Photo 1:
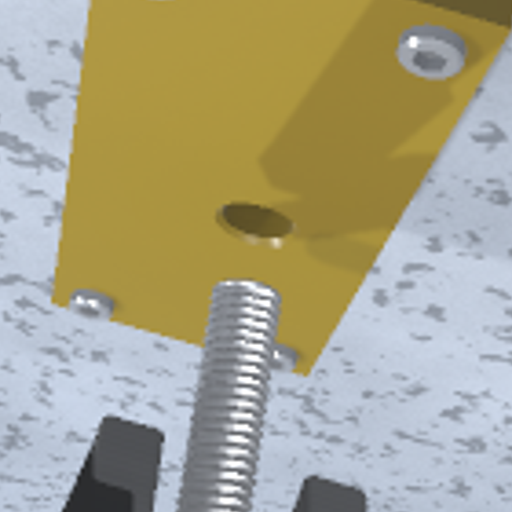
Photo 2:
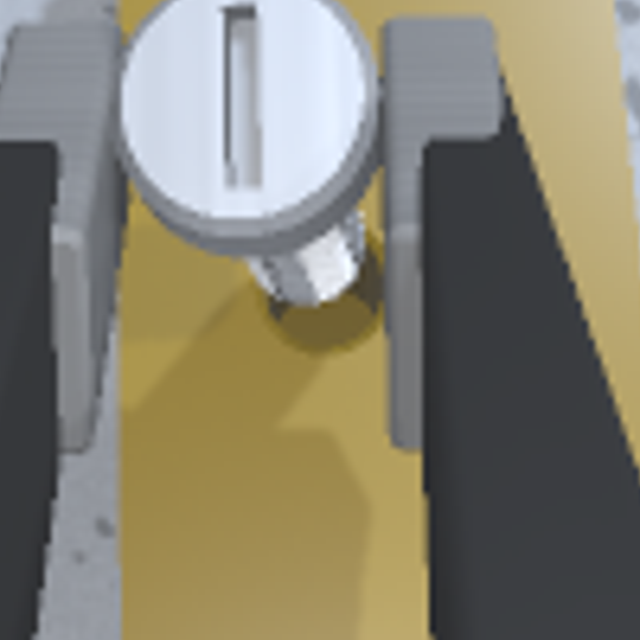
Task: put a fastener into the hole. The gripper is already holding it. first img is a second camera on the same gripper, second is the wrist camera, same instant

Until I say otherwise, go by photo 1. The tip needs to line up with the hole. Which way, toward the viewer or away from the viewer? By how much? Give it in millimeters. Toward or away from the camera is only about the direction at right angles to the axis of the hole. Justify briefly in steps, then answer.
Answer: Photo 1: tip at [247, 293], hole at [256, 225]
Photo 2: tip at [307, 245], hole at [324, 283]
Let g be the gap along the axis, d the offset away from photo 1's camera, and s the offset to the right in photo 1
s ≈ 0.9 mm
In photo 1 it looks 7.5 mm out along the axis: 0.89 g + 0.46 d = 7.5
In photo 2 it looks 2.4 mm out along the axis: 0.23 g + 0.97 d - 0.04 s = 2.4
Solving: g = 8.1 mm, d = 0.6 mm
Final answer: 0.6 mm toward
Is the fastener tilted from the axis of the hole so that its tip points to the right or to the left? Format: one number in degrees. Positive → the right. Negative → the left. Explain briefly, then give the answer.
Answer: Tip at [247, 293]
20 mm back along its center line: [220, 469]
If it were straight, that would be at [203, 465]
The difference has a component of 17.1 px to the right
At about 9.68 px/mm, that's 17.1 / 9.68 = 1.8 mm
Its rear end leans asin(1.8 / 20) = 5° that way, so its tip points to the left
Final answer: -5
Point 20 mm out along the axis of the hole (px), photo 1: [214, 388]
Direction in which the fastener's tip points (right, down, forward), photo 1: [0.14, -0.85, 0.51]
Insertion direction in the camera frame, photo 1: [0.22, -0.82, 0.52]
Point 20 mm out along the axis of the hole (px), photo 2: [319, 204]
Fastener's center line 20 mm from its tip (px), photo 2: [270, 160]
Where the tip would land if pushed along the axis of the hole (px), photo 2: [309, 275]
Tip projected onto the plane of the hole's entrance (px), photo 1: [263, 229]
